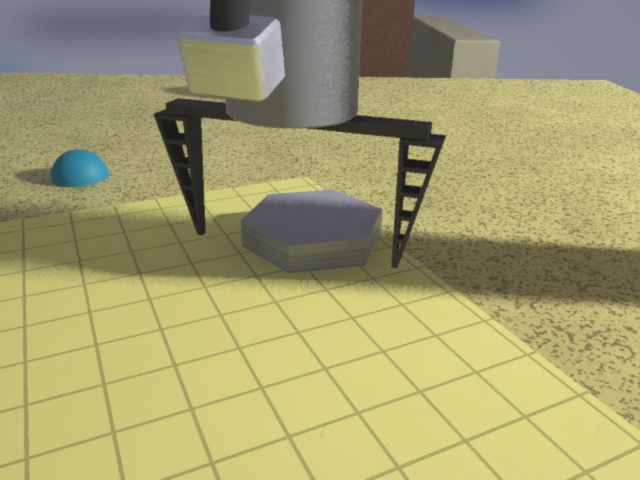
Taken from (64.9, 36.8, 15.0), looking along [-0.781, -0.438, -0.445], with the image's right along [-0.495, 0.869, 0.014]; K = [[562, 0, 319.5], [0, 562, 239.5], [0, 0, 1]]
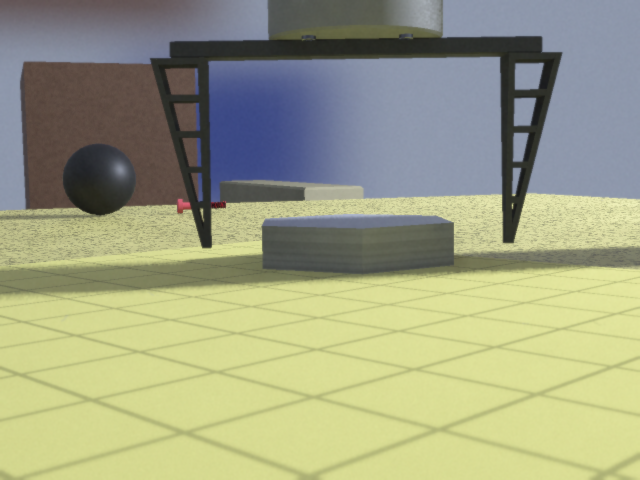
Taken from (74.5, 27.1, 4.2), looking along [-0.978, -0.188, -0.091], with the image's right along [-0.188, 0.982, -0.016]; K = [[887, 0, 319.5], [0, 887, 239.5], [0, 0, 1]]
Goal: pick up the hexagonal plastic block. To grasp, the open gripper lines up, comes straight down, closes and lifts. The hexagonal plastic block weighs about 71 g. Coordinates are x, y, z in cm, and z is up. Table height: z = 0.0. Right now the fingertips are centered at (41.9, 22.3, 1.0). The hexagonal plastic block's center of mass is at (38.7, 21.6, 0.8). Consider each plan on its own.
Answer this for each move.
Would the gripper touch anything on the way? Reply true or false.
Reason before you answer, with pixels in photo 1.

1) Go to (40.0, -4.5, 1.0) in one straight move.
Path of the gripper's tip: (293, 249) to (16, 157)
Height above the table: 1.0 cm to 1.0 cm
After 2.4 cm, a finger hits the hexagonal plastic block at (354, 239).
Answer: true

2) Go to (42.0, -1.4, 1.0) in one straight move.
Path of the gripper's tip: (293, 249) to (17, 171)
Height above the table: 1.0 cm to 1.0 cm
After 2.5 cm, a finger hits the hexagonal plastic block at (350, 240).
Answer: true
